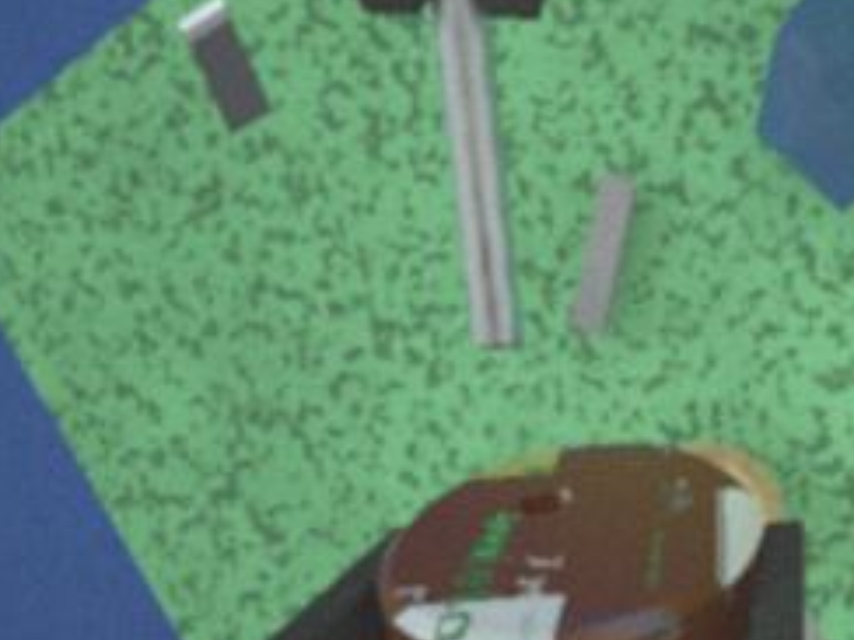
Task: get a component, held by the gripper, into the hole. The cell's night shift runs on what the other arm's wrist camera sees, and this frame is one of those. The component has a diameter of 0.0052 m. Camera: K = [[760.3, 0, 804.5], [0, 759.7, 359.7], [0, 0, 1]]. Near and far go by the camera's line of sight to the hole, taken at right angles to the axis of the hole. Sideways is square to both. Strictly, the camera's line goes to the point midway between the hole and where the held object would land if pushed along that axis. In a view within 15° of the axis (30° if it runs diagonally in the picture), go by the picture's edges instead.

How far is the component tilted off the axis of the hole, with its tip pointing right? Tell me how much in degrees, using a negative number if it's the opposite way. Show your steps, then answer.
Tip at (500, 345)
30 mm back along its center line: (466, 53)
If it were straight, that would be at (454, 52)
The difference has a component of 11.4 px right
At about 11.17 px/mm, that's 11.4 / 11.17 = 1.0 mm
Its rear end leans asin(1.0 / 30) = 2° that way, so its tip points left
So: -2
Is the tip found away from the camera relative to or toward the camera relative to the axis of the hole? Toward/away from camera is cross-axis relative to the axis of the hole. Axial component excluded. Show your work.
Tip at (500, 345), hole at (542, 501)
Gap along the axis ≈ 21.2 mm
Pushed straight in, it lands at (526, 511)
Its miss has a component of 6.0 px toward the camera
Scale that way ≈ 4.05 px/mm
Offset = 6.0 / 4.05 = 1.5 mm
So: toward
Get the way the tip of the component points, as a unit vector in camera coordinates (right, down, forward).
[-0.02, 0.94, 0.33]
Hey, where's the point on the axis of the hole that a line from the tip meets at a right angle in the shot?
(518, 338)
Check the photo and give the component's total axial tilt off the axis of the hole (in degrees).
2°
